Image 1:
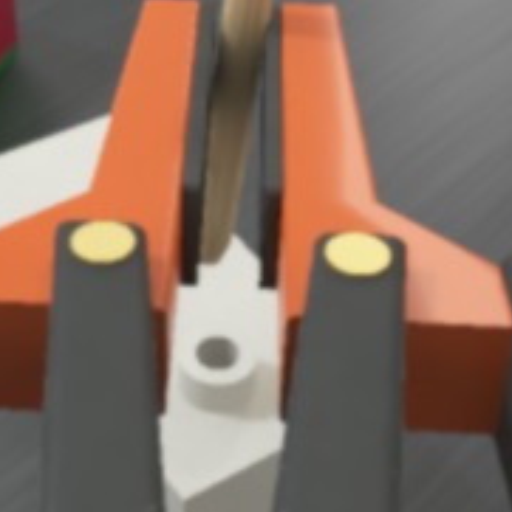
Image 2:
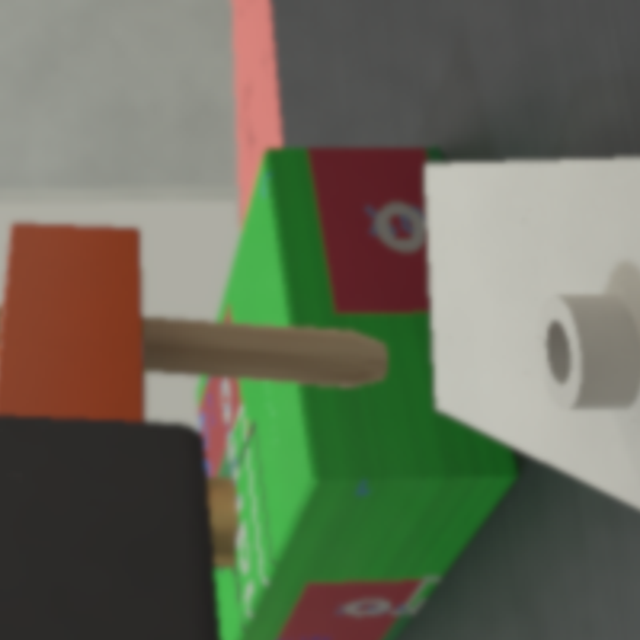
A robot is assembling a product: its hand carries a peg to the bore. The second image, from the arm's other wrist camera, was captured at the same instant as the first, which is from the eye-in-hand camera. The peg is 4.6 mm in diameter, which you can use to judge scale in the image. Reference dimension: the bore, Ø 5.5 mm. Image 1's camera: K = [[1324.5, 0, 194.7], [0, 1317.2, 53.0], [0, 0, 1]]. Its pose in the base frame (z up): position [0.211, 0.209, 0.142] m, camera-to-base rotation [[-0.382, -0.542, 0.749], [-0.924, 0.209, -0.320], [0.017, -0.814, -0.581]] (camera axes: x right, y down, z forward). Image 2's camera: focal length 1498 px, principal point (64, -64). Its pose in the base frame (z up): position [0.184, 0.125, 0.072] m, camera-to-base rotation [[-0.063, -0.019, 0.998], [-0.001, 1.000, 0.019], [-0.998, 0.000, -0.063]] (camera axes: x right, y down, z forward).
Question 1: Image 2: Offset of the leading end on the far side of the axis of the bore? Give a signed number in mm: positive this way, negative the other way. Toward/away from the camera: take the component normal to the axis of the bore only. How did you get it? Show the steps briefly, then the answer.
Image 2: leading end at (381, 361), bore at (558, 352)
Image 1: leading end at (208, 256), bore at (217, 353)
Let g be the gap along the axis, d the offset away from image 2's camera, and s the offset downward in image 2
s ≈ 0.5 mm
In image 2 it looks 14.6 mm out along the axis: 0.93 g + 0.36 d = 14.6
In image 1 it looks -1.5 mm across the axis (right is positive): -0.67 d - 0.74 s = -1.5
Solving: g = 15.0 mm, d = 1.7 mm
Answer: 1.7
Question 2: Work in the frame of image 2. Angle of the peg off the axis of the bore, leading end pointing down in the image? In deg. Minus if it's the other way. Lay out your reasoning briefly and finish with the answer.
Leading end at (381, 361)
10 mm back along its center line: (268, 353)
If it were straight, that would be at (267, 363)
The difference has a component of 10.4 px up in the image
At about 12.11 px/mm, that's 10.4 / 12.11 = 0.9 mm
Its tail end leans asin(0.9 / 10) = 5° that way, so its leading end points down in the image
Answer: 5
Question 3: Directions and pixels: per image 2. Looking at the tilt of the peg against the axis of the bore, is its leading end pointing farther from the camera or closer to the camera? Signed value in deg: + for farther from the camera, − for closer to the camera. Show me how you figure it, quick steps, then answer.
If it were straight, the peg would be seen about 75° from end-on
It's seen about 73° from end-on
Its tail end leans 75 - 73 = 2° closer to the camera, so its leading end points farther from the camera
Answer: 2
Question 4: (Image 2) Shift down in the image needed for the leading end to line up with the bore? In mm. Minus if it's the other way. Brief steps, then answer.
Leading end at (381, 361), bore at (558, 352)
Gap along the axis ≈ 15.0 mm
Pushed straight in, it lands at (551, 358)
Its miss has a component of 6.1 px down in the image
Scale that way ≈ 12.06 px/mm
Offset = 6.1 / 12.06 = 0.5 mm
Answer: -0.5
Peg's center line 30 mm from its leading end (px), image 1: (242, 39)
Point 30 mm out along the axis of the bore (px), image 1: (225, 161)
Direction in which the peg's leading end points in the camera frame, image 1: [-0.11, 0.82, 0.56]
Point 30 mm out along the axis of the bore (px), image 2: (212, 358)
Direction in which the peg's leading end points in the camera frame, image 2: [0.99, 0.09, 0.08]
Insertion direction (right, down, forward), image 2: [1.00, 0.00, 0.06]
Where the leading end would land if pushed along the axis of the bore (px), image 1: (205, 346)
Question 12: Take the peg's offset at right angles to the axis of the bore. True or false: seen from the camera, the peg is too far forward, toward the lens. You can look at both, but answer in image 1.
False
